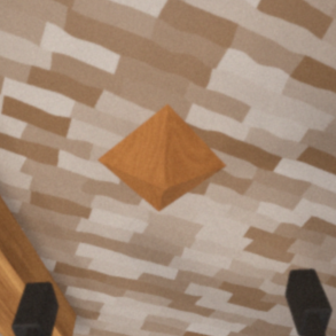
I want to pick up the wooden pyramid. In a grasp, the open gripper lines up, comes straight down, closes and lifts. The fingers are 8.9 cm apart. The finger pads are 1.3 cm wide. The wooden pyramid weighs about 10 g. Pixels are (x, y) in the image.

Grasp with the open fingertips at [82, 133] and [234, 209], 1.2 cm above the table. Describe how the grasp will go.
It slips out of the fingers as they lift.
